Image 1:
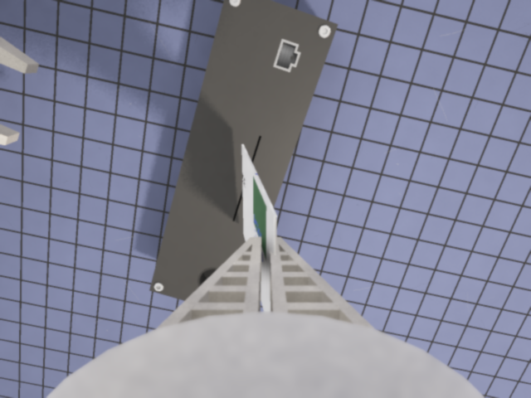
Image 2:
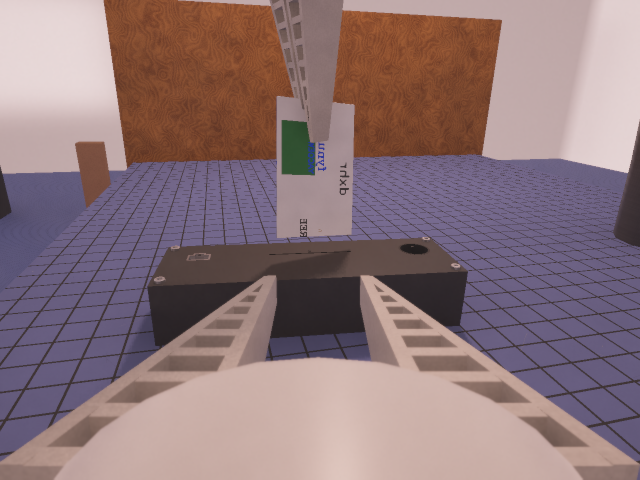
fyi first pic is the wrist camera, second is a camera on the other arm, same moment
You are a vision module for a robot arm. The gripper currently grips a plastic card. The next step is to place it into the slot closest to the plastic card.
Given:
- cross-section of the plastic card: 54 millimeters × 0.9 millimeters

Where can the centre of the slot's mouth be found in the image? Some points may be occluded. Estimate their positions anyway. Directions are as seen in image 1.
[246, 180]
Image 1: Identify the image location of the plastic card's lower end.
[243, 191]
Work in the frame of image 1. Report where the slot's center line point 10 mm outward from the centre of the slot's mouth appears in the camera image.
[245, 184]
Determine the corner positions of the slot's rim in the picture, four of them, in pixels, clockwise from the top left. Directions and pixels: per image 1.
[258, 137], [260, 138], [234, 220], [232, 219]
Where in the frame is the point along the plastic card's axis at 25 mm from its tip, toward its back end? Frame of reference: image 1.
[249, 210]
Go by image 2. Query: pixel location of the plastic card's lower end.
[315, 236]
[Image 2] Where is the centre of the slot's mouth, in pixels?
[310, 253]
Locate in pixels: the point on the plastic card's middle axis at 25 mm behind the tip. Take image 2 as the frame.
[316, 197]
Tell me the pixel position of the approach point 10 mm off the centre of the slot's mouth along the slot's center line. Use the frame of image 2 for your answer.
[310, 238]
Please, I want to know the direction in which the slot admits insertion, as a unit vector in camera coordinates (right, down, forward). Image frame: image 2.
[-0.02, 0.94, 0.34]
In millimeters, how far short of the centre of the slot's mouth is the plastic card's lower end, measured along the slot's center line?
11.5 mm
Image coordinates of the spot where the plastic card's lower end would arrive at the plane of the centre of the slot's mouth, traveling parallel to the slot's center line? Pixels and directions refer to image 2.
[315, 252]
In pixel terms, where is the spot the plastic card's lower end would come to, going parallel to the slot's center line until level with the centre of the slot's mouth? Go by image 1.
[245, 185]
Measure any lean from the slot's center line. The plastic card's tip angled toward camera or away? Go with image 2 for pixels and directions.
toward
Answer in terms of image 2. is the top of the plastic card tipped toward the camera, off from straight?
no
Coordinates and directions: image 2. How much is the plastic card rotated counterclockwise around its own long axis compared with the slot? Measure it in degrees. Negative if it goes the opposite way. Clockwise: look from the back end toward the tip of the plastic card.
18
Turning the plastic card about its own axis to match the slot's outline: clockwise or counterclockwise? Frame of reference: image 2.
clockwise
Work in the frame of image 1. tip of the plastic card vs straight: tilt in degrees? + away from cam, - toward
-2°
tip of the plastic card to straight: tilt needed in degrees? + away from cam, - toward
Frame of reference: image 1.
+2°
